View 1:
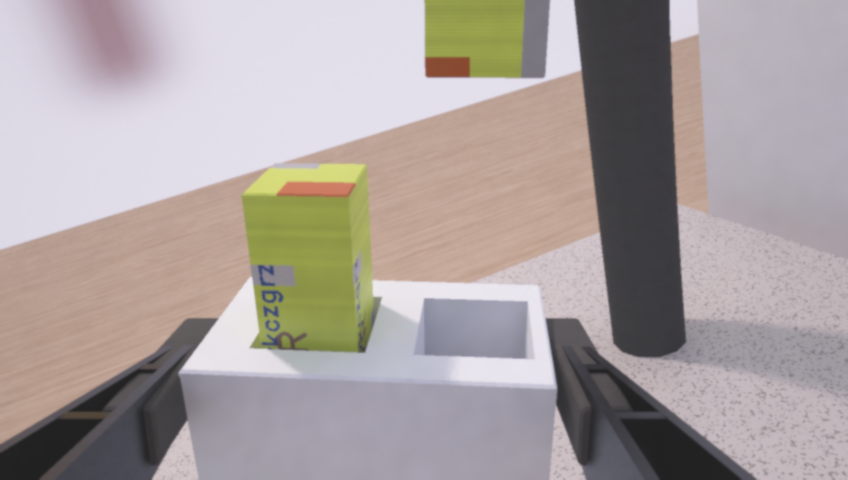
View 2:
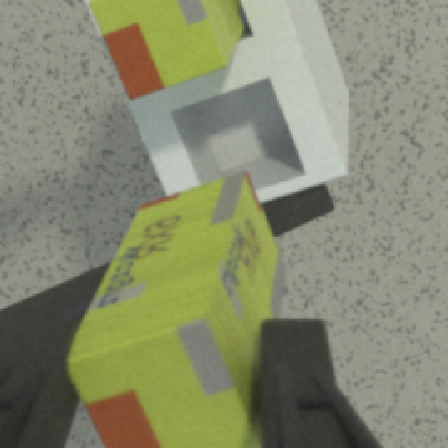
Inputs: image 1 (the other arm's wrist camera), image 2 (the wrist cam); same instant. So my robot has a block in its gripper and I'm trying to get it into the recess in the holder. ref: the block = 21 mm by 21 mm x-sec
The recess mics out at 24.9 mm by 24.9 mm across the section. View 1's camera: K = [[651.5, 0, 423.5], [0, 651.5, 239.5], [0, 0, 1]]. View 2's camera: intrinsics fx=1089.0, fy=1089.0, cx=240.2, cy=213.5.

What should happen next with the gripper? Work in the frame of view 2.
It's lined up and straight, so guide it straight in.
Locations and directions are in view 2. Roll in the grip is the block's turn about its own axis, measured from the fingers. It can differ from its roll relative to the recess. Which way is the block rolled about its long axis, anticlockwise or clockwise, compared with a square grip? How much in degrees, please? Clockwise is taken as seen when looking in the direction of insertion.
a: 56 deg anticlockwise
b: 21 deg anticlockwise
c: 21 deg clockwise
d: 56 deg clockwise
b
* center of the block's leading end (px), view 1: (484, 69)
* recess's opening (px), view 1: (474, 326)
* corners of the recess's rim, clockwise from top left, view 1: (423, 297), (527, 301), (535, 359), (413, 354)
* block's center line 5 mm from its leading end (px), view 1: (485, 41)
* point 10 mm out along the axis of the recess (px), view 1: (475, 285)
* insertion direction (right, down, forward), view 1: [0.01, 0.92, 0.39]
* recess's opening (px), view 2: (238, 143)
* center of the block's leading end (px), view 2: (214, 236)
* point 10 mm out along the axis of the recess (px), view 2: (233, 156)
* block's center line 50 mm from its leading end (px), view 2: (173, 370)
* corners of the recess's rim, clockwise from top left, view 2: (169, 111), (269, 76), (306, 174), (208, 206)
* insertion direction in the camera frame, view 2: [0.10, -0.36, 0.93]
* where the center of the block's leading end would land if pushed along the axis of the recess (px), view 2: (243, 145)
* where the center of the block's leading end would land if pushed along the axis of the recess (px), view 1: (478, 324)
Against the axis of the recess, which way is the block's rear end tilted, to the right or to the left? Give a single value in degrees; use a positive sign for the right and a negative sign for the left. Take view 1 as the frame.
0
